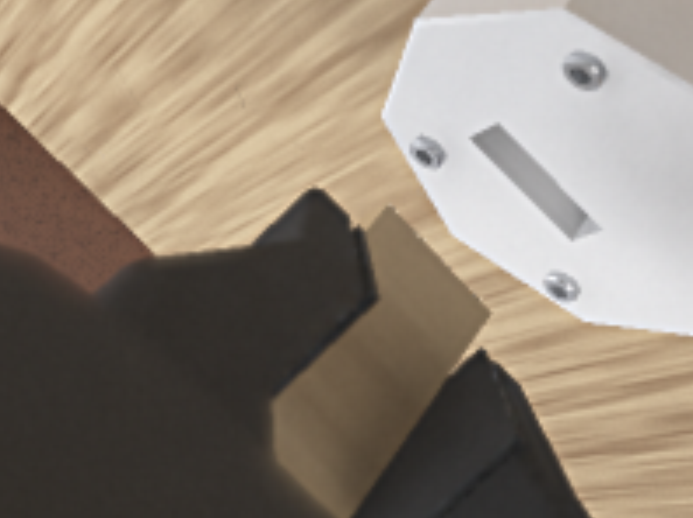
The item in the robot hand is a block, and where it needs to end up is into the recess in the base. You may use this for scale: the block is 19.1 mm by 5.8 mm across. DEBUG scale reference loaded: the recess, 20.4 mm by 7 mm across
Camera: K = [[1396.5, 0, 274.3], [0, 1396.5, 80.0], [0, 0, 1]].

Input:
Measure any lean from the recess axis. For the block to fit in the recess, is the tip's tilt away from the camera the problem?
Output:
Yes

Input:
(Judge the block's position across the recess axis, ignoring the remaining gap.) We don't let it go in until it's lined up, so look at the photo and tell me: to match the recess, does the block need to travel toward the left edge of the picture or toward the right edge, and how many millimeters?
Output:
Toward the right edge, 5 mm

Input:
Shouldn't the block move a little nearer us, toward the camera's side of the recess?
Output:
No
